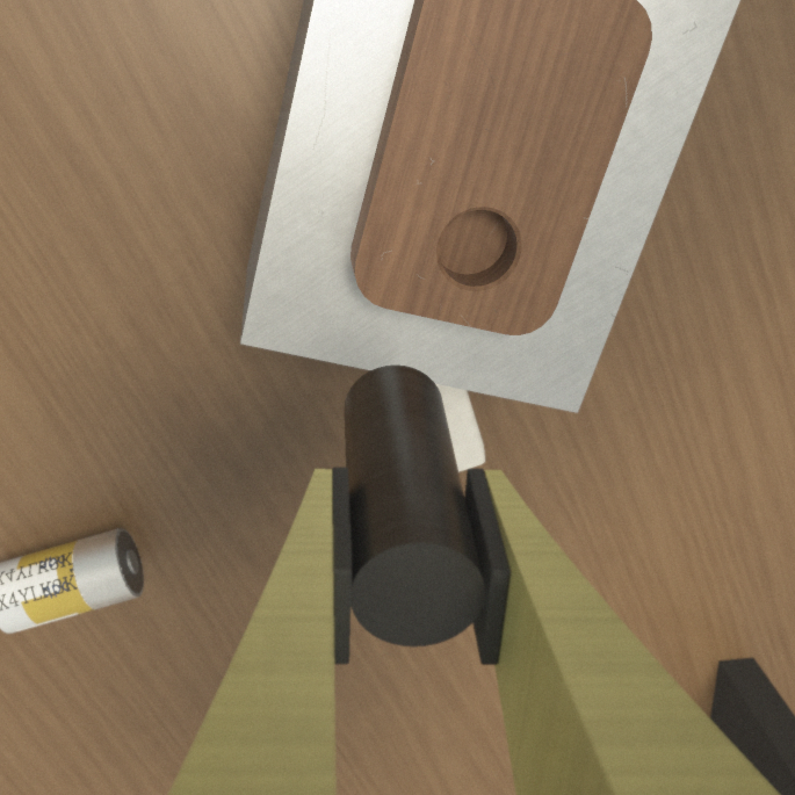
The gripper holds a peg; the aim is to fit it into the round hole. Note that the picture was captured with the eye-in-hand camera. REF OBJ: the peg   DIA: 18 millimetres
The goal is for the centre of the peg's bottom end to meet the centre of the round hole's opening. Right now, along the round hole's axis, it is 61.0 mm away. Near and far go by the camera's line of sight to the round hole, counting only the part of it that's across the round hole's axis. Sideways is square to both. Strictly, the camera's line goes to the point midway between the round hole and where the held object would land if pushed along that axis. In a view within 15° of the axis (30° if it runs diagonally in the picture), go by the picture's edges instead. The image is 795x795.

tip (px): (393, 409)
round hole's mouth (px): (479, 249)
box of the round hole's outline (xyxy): [440, 211, 517, 287]
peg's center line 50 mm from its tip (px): (417, 592)
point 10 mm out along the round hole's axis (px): (488, 261)
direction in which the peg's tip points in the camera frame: [0.00, -0.50, 0.87]
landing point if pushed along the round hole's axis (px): (363, 302)
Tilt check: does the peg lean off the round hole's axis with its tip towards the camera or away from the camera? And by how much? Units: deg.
towards, 2°
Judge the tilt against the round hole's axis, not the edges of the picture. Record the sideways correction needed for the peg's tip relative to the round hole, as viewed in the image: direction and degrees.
Left, 5°
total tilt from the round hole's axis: 5°
